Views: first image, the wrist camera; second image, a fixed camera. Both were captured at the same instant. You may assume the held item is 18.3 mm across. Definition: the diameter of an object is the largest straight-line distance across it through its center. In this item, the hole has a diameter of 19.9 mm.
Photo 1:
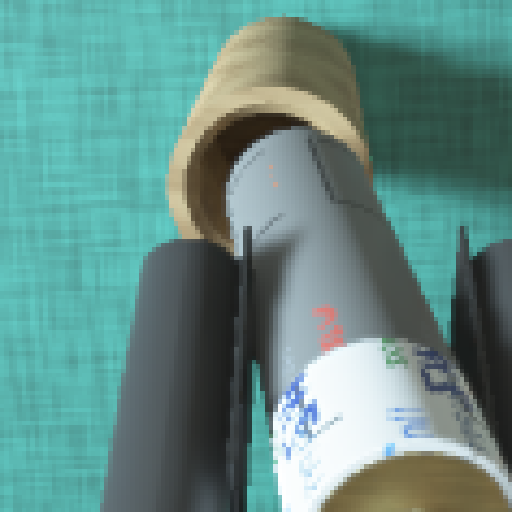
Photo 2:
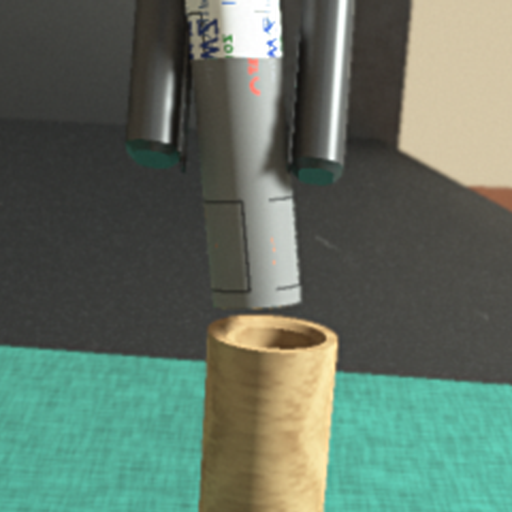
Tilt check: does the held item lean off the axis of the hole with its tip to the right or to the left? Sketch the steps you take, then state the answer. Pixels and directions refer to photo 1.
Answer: Tip at (297, 193)
50 mm back along its center line: (373, 426)
If it were straight, that would be at (289, 356)
The difference has a component of 91.2 px to the right
At about 11.36 px/mm, that's 91.2 / 11.36 = 8.0 mm
Its back end leans asin(8.0 / 50) = 9° that way, so its tip points to the left
Answer: Left
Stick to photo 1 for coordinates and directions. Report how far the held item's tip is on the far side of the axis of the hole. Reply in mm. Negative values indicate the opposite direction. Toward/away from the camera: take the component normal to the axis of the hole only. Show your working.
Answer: Photo 1: tip at (297, 193), hole at (270, 187)
Photo 2: tip at (257, 304), hole at (273, 333)
Let g be the gap along the axis, d the offset away from photo 1's camera, and s the offset to the right in photo 1
s ≈ 3.6 mm
In photo 1 it looks 0.4 mm out along the axis: 0.28 g + 0.96 d - 0.04 s = 0.4
In photo 2 it looks 5.8 mm out along the axis: 0.96 g + 0.28 d + 0.03 s = 5.8
Solving: g = 6.3 mm, d = -1.3 mm
Answer: -1.3
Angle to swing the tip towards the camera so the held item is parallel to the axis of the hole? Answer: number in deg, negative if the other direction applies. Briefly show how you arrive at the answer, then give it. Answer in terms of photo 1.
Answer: Tip at (297, 193)
50 mm back along its center line: (373, 426)
If it were straight, that would be at (289, 356)
The difference has a component of 68.1 px further from the camera
At about 10.66 px/mm, that's 68.1 / 10.66 = 6.4 mm
Its back end leans asin(6.4 / 50) = 7° that way, so its tip points nearer to the camera
Answer: -7
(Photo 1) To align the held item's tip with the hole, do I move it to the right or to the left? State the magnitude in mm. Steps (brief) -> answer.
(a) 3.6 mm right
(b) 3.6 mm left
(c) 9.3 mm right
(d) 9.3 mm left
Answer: Tip at (297, 193), hole at (270, 187)
Gap along the axis ≈ 6.4 mm
Pushed straight in, it lands at (298, 180)
Its miss has a component of 27.3 px to the right
Scale that way ≈ 7.5 px/mm
Offset = 27.3 / 7.5 = 3.6 mm
Answer: b
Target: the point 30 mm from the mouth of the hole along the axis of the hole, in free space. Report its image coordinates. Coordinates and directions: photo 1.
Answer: (260, 263)
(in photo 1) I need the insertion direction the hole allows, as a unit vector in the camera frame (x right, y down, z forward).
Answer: [-0.01, -0.17, 0.98]
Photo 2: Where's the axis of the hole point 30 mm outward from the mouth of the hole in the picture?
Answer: (282, 195)
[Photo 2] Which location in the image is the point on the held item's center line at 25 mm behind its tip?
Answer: (246, 184)
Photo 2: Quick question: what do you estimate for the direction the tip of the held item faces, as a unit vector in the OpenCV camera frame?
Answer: [0.04, 0.97, 0.25]
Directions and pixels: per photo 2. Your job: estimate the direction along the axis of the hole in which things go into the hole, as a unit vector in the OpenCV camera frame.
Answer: [-0.13, 0.92, 0.36]
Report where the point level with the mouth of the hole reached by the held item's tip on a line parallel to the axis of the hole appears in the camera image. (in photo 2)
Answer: (255, 333)
